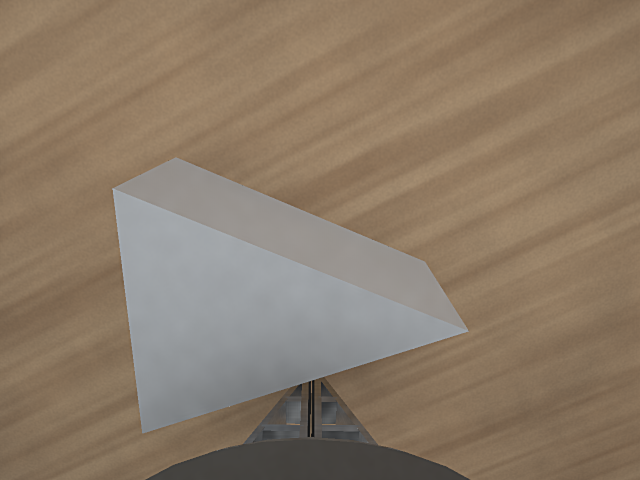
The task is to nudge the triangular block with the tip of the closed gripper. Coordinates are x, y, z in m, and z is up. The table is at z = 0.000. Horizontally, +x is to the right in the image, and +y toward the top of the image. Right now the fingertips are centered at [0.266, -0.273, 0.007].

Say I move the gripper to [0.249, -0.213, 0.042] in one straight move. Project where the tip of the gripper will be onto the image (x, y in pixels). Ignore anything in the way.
[208, 214]

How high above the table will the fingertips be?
0.042 m

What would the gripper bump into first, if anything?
The triangular block

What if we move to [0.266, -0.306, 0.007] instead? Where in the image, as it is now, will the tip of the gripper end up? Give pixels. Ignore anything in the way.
[312, 472]

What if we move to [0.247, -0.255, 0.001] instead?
[247, 317]
